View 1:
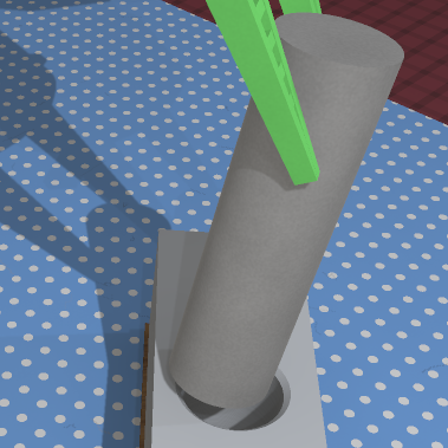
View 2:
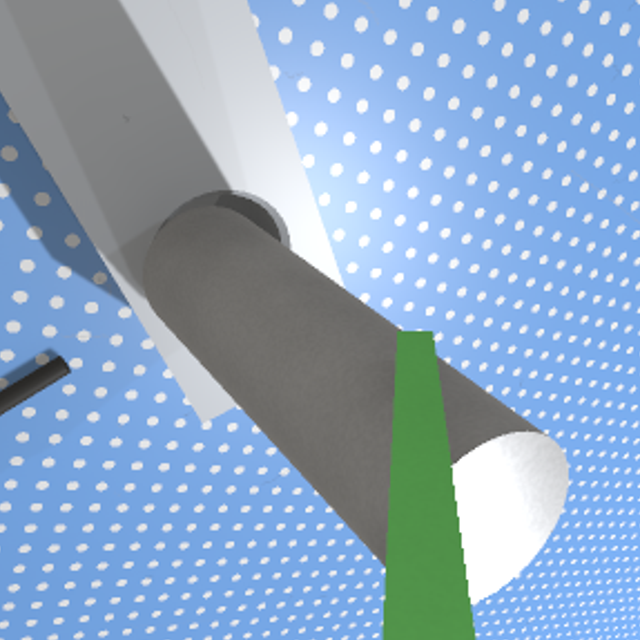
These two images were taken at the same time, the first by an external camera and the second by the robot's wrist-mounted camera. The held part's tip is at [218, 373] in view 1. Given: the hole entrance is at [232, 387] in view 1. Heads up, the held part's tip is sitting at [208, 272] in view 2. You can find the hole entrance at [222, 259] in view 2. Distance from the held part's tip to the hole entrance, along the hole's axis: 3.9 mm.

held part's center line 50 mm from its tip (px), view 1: [272, 224]
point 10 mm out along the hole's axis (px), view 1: [237, 362]
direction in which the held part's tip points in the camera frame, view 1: [-0.14, 0.76, 0.63]
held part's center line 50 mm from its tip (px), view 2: [319, 372]
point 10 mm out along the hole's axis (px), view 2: [237, 282]
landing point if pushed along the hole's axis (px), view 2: [202, 263]
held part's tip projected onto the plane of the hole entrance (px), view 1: [217, 382]
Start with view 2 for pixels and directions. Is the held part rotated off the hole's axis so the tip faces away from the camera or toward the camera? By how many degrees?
away, 5 degrees
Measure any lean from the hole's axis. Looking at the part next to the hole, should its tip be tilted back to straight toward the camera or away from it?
Its tip should be tilted back toward the camera.
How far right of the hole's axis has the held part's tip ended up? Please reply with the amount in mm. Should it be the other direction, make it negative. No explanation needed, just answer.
-4.1
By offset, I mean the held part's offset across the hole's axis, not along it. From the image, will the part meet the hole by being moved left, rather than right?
No
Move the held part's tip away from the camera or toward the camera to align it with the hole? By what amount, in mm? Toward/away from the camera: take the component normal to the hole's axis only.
away, 1.7 mm
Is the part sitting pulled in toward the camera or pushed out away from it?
Pulled in toward the camera, 1.7 mm.
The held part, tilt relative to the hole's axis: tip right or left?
left
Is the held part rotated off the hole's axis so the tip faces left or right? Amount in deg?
left, 9 degrees
